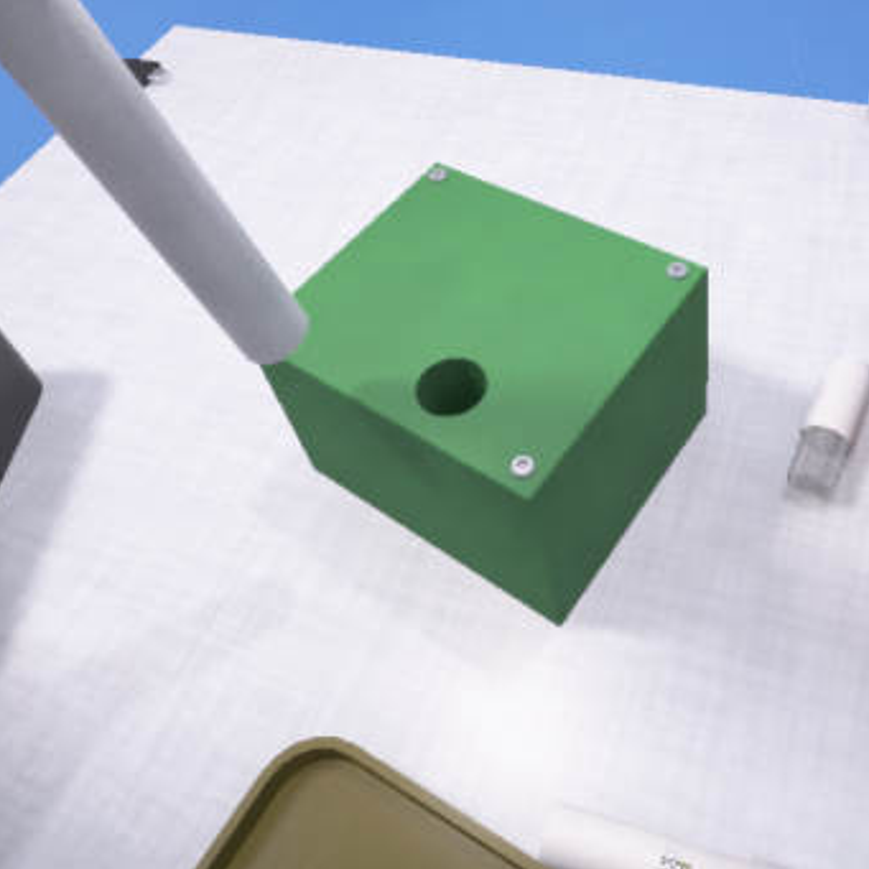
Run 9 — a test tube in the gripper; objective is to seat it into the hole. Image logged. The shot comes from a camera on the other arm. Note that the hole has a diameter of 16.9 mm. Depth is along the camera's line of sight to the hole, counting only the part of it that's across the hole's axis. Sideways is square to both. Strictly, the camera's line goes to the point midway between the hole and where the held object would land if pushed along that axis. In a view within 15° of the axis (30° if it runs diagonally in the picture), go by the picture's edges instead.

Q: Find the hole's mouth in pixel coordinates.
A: x=451, y=386

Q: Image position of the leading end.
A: x=277, y=337

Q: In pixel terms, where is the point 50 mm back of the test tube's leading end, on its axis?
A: x=144, y=166

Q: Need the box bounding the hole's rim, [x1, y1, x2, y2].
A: [415, 357, 487, 416]

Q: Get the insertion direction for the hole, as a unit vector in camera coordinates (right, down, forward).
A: [0.12, 0.70, 0.71]

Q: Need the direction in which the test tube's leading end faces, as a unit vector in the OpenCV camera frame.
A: [0.27, 0.66, 0.70]

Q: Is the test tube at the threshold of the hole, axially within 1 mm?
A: no

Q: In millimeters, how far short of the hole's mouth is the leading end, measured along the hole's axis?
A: 24.2 mm

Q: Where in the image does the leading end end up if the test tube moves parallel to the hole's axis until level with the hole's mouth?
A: x=310, y=405

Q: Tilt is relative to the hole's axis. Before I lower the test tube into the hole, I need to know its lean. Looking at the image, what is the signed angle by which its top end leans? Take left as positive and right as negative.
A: 9°

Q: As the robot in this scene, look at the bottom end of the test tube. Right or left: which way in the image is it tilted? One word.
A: right

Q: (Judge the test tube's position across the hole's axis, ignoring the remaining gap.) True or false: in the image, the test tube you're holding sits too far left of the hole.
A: True
